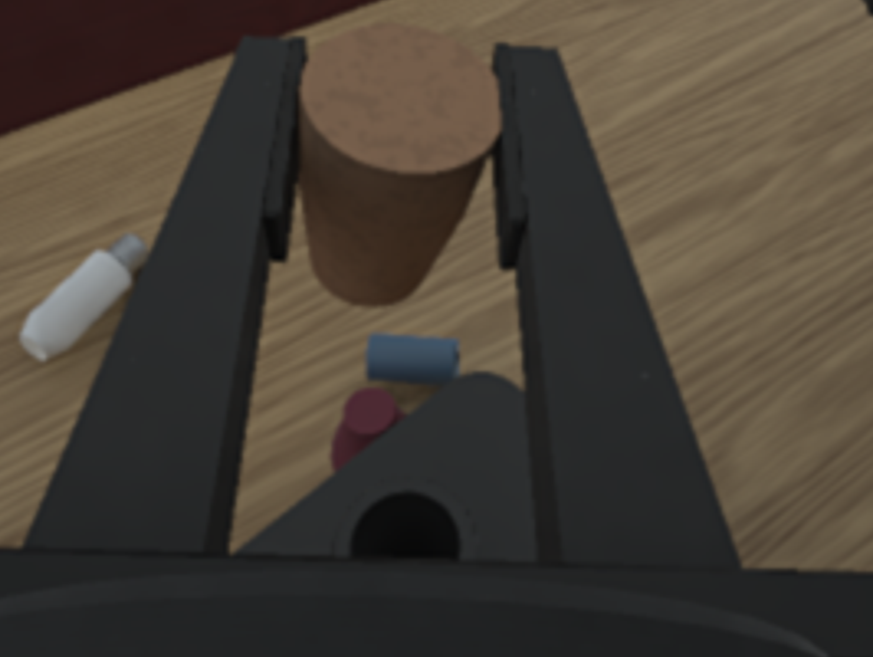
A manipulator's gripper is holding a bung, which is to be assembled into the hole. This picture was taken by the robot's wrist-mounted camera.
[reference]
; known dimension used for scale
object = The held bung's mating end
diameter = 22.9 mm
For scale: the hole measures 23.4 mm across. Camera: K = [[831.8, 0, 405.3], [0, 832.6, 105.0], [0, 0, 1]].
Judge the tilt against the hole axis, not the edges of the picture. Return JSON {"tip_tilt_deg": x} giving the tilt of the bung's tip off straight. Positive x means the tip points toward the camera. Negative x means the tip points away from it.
{"tip_tilt_deg": -13}

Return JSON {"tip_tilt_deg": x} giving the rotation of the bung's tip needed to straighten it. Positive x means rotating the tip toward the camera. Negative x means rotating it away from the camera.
{"tip_tilt_deg": 13}

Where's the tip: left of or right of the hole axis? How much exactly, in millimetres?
right, 2.0 mm

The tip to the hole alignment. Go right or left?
left

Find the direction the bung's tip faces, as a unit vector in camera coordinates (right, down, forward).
[-0.15, 0.68, 0.72]

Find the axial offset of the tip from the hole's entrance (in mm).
86.5 mm

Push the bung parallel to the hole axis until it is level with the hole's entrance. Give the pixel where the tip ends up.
[414, 545]

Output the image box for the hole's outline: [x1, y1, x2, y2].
[349, 491, 460, 605]

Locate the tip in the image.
[369, 253]

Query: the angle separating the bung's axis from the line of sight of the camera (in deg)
34 degrees

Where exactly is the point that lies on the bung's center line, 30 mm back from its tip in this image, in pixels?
[398, 117]

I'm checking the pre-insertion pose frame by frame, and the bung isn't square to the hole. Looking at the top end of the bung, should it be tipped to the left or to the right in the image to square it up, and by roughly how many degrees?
To the left, about 11°
